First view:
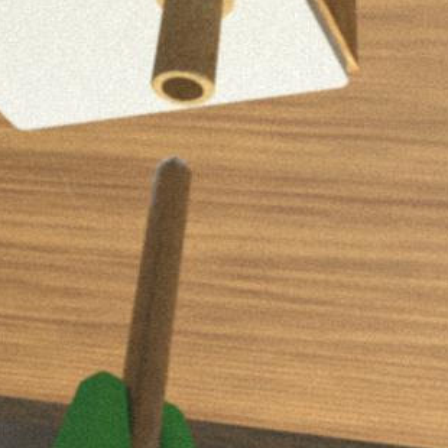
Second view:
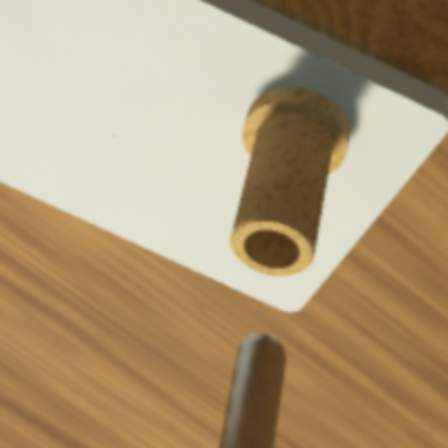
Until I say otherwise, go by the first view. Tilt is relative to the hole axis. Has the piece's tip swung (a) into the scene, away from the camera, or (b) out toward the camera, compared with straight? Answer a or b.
a

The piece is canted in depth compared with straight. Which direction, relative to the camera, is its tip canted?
Away from the camera

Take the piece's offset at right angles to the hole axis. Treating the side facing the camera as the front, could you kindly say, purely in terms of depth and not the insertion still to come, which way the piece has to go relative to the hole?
Toward the back
